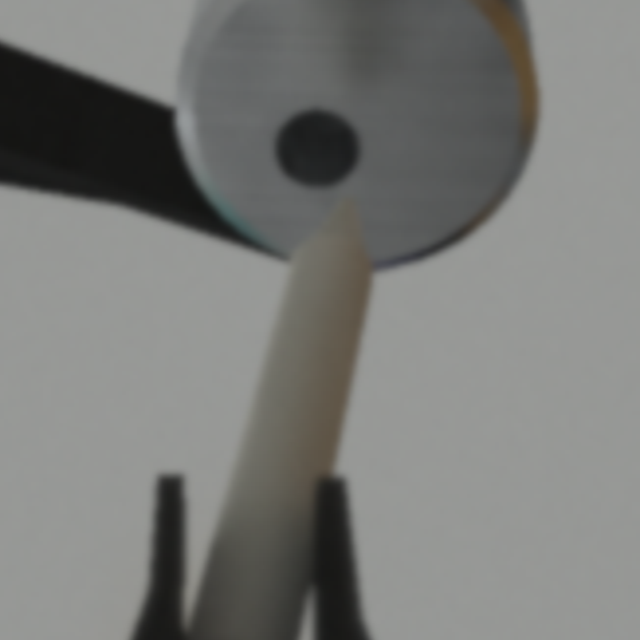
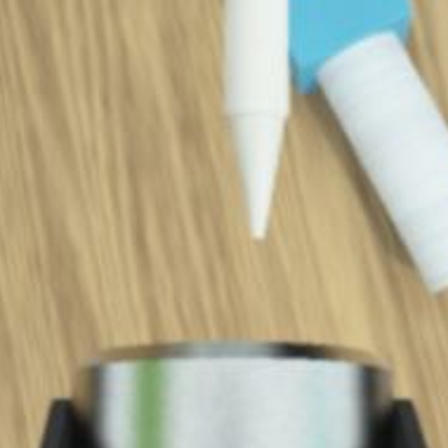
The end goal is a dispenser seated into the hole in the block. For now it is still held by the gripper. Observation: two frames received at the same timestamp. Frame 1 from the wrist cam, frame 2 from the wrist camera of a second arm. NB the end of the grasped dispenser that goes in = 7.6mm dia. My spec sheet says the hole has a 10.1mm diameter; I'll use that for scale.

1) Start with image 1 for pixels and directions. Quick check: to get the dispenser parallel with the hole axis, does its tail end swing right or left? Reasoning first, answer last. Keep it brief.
Tip at (348, 202)
50 mm back along its center line: (291, 437)
If it were straight, that would be at (335, 440)
The difference has a component of 44.0 px left
At about 11.13 px/mm, that's 44.0 / 11.13 = 4.0 mm
Its tail end leans asin(4.0 / 50) = 5° that way, so its tip points right
Answer: right
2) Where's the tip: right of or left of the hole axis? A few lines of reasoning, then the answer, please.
Tip at (348, 202), hole at (317, 149)
Gap along the axis ≈ 16.2 mm
Pushed straight in, it lands at (351, 143)
Its miss has a component of 34.0 px right
Scale that way ≈ 8.55 px/mm
Offset = 34.0 / 8.55 = 4.0 mm
Answer: right
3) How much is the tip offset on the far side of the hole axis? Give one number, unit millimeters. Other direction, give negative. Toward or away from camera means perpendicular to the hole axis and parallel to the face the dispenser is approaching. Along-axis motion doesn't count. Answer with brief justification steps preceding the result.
Image 1: tip at (348, 202), hole at (317, 149)
Image 2: tip at (257, 237), hole at (266, 353)
Let g be the gap along the axis, d the offset away from image 1's camera, and s the offset to the right in image 1
s ≈ 4.0 mm
In image 1 it looks 5.6 mm out along the axis: 0.4 g + 0.91 d - 0.02 s = 5.6
In image 2 it looks 15.7 mm out along the axis: 1.0 g - 0.1 s = 15.7
Solving: g = 16.1 mm, d = -0.8 mm
Answer: -0.8
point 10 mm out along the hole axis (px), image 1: (314, 184)
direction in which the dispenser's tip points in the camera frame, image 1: [0.15, -0.40, 0.90]
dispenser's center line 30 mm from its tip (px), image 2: (256, 24)
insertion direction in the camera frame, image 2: [0.00, 0.97, -0.24]
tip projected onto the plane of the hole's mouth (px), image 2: (258, 356)
